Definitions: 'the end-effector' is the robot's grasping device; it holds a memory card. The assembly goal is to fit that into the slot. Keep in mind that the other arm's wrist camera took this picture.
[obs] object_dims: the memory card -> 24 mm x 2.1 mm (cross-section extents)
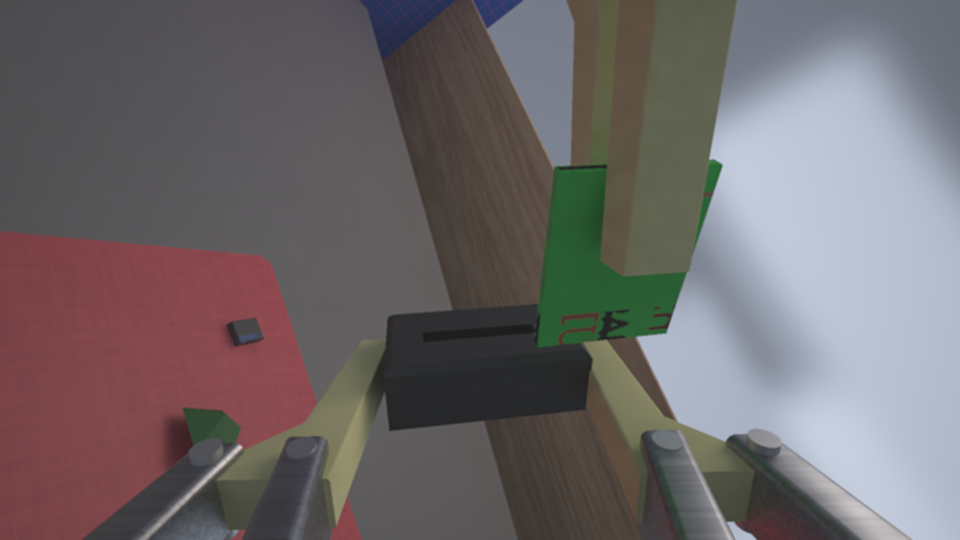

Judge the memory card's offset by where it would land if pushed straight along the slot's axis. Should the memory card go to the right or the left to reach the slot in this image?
The left

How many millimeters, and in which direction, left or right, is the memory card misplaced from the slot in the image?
24.2 mm, right

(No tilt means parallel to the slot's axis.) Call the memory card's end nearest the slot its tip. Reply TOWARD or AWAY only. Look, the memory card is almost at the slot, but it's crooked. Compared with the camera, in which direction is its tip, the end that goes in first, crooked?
AWAY

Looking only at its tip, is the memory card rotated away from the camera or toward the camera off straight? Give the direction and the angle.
Away from the camera, 7°

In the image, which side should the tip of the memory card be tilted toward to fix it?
Right

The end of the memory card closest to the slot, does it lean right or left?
It leans left.

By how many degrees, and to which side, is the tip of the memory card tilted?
2° to the left

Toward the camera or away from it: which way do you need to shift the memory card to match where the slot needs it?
Away

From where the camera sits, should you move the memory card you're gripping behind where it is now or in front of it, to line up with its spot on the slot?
Behind
